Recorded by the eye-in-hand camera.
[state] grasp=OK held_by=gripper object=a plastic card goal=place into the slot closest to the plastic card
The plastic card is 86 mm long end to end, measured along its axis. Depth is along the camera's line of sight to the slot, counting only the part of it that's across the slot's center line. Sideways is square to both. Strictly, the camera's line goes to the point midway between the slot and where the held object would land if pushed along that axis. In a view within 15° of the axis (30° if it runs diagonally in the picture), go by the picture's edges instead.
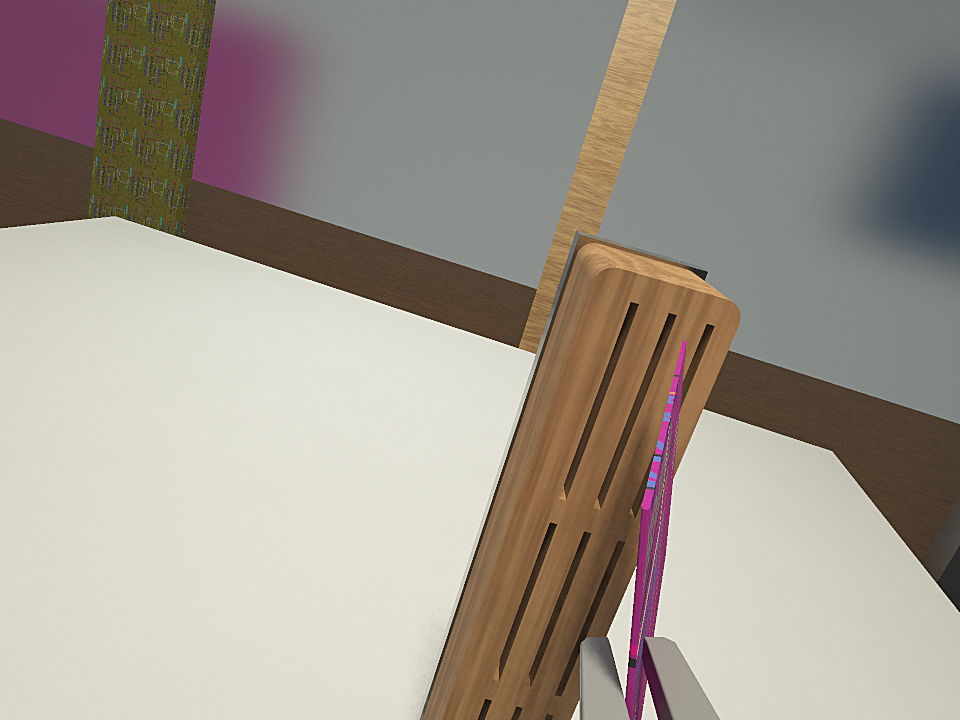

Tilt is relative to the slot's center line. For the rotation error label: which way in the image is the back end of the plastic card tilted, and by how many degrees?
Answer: Left, 13°
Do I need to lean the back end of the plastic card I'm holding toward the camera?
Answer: No.
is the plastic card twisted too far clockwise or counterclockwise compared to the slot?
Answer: counterclockwise
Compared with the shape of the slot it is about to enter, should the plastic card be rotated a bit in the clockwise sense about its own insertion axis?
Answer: Yes
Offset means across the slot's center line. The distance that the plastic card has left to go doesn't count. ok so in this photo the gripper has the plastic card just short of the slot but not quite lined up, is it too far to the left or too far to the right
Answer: too far to the left
